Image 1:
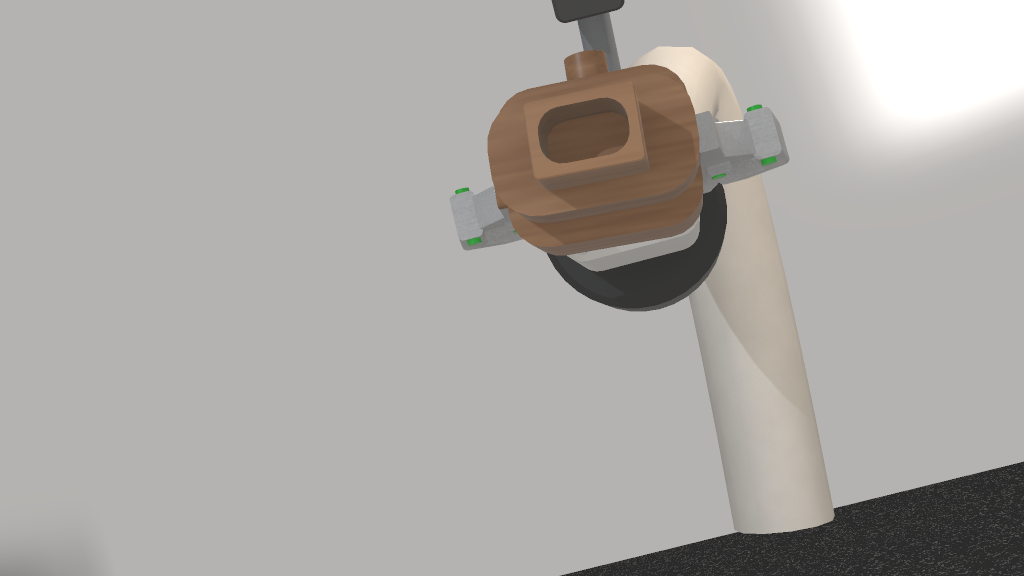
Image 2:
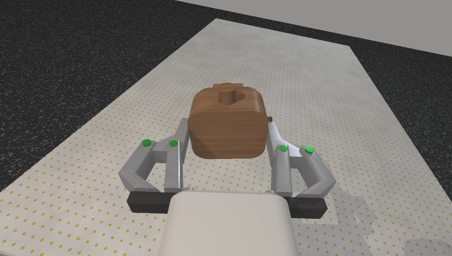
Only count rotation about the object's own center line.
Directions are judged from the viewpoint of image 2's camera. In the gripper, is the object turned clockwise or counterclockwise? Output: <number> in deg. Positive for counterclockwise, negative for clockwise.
5
